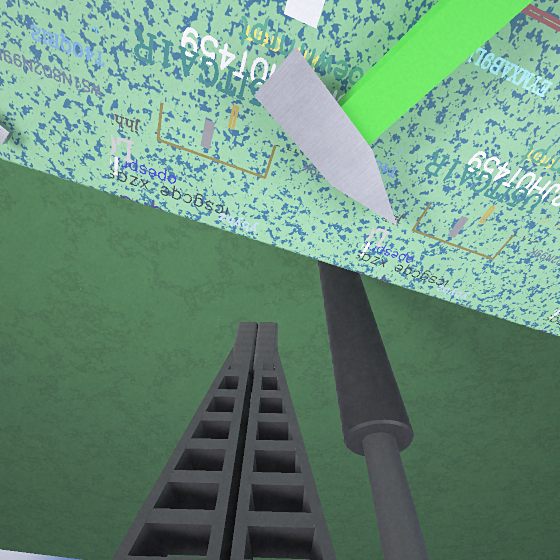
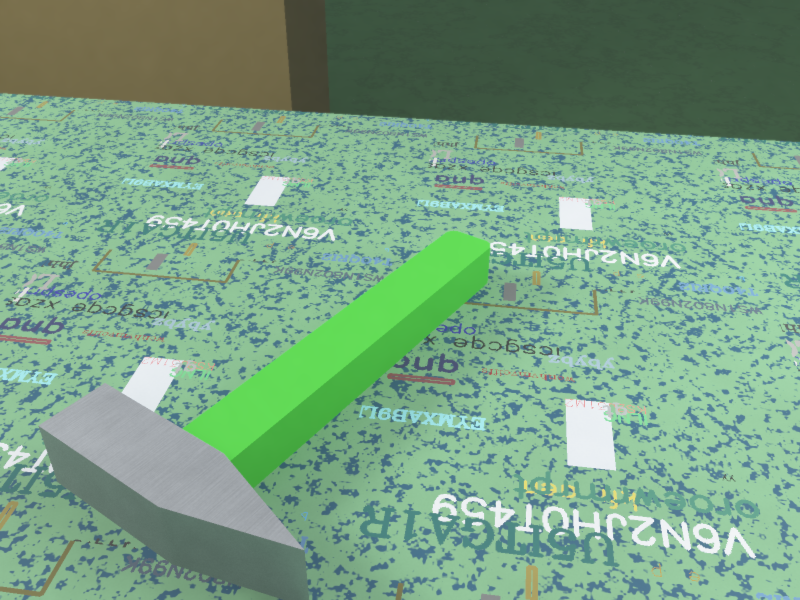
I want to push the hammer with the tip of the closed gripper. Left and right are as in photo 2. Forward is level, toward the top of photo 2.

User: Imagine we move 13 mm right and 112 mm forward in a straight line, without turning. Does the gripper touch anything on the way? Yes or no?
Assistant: No
